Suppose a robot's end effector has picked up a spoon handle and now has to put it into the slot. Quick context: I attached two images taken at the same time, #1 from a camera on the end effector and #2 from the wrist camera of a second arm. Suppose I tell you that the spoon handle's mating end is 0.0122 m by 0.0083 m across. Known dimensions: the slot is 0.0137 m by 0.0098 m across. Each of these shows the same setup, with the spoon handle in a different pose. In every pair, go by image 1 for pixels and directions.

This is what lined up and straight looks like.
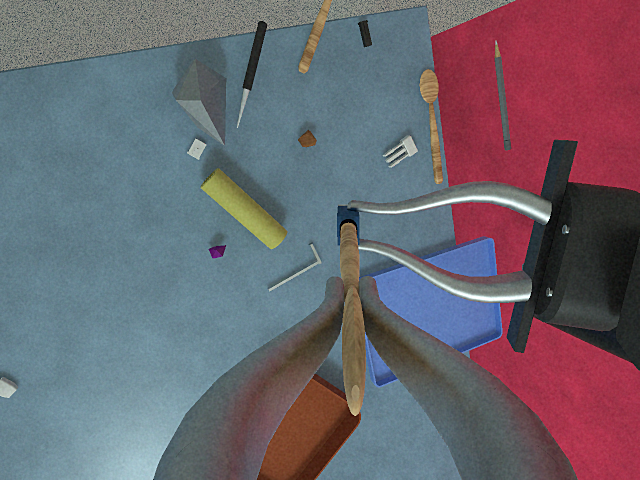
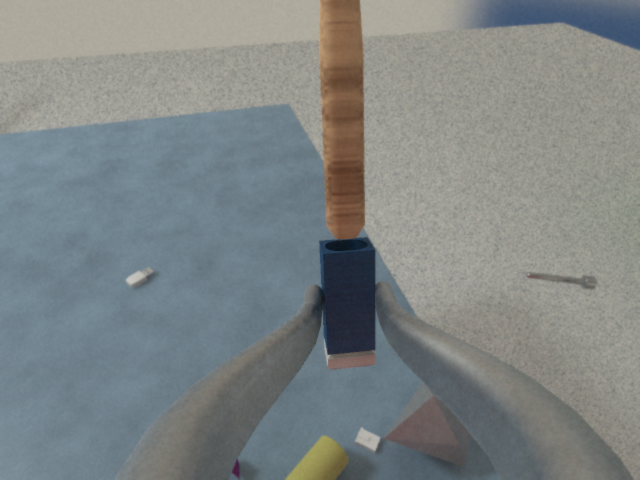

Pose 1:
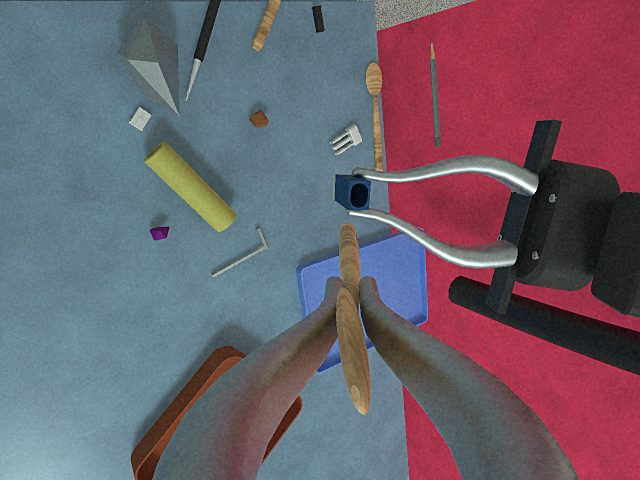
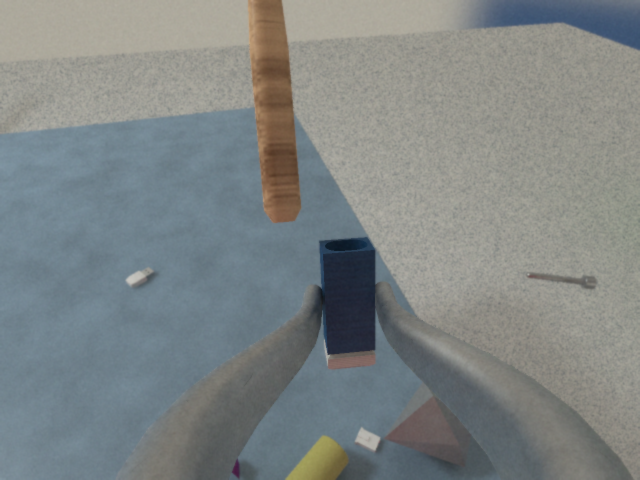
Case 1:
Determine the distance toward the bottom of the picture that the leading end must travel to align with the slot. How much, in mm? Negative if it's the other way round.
-19
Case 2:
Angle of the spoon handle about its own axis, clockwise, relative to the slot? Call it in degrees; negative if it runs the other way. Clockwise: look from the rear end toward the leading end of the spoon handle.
-17
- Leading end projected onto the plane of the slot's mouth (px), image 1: [345, 229]
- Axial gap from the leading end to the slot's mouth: 7 mm

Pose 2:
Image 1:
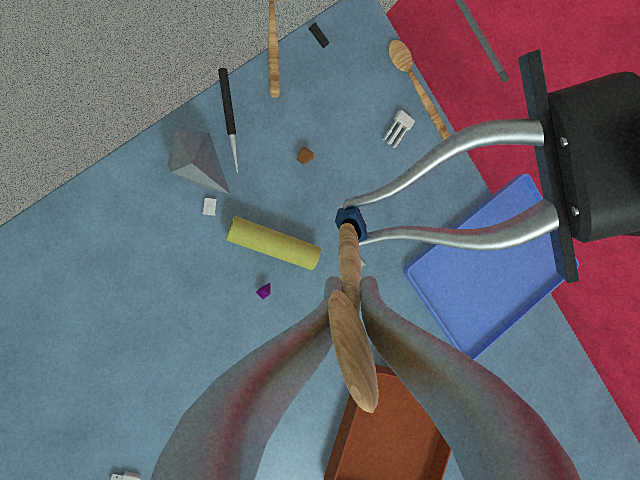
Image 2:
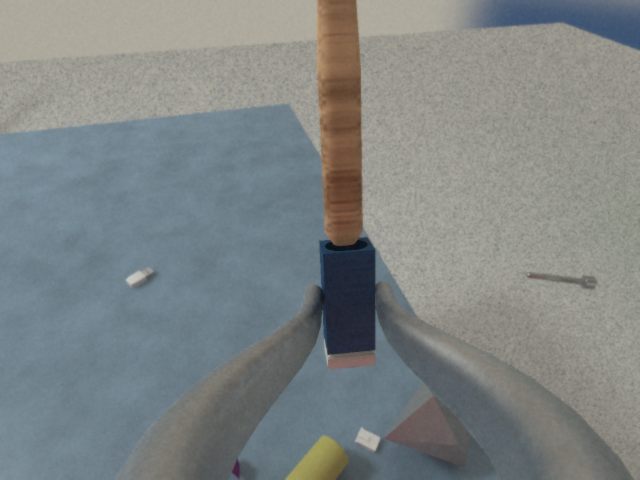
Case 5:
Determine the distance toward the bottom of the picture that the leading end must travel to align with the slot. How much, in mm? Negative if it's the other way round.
-1
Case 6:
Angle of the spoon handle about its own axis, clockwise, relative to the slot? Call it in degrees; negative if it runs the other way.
-1
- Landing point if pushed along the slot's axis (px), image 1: [348, 232]
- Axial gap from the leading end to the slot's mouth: 0 mm
